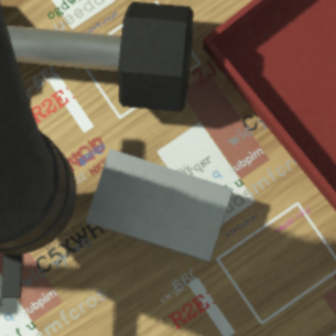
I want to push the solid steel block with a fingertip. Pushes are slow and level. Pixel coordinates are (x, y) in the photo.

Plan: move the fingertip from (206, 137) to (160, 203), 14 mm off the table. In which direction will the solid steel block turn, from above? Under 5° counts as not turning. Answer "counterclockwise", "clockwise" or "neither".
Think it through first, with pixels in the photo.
In the photo, it goes mostly down.
The center of mass is at (160, 206).
The push's line passes through the center of mass.
Pushing down, through the center of mass, slides it with almost no turn.
Answer: neither
